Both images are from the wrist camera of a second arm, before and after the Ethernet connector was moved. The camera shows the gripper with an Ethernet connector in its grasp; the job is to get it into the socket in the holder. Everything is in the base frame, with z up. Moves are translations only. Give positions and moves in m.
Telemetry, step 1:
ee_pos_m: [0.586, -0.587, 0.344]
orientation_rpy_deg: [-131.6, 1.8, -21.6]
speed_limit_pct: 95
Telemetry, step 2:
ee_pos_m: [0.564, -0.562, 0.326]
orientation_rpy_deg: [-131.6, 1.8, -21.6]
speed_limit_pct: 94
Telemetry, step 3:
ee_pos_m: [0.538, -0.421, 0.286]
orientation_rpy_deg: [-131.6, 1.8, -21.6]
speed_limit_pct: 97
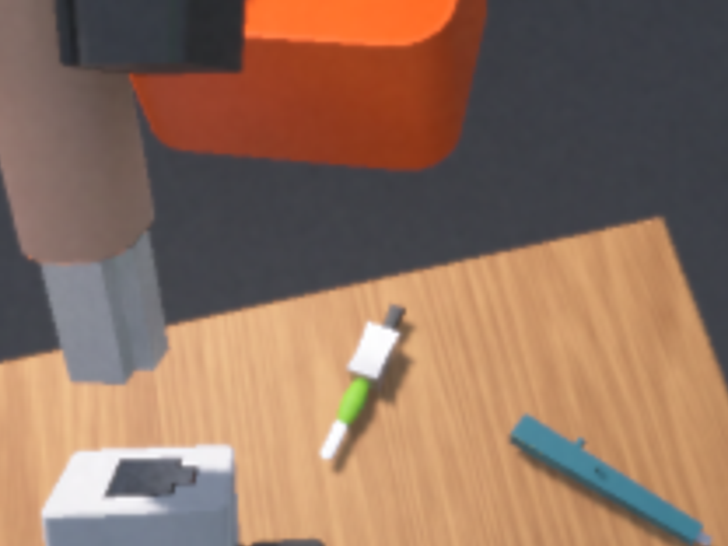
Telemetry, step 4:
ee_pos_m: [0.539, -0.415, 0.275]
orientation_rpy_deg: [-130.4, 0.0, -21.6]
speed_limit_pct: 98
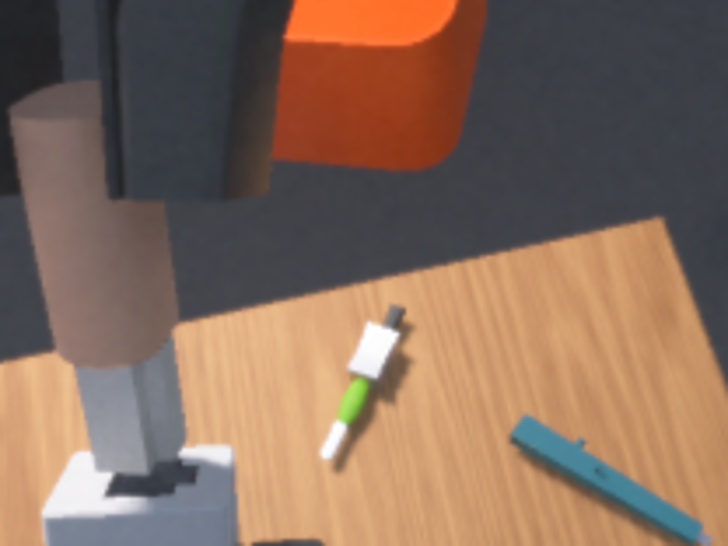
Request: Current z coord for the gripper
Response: 0.275 m

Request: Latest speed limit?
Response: 98%
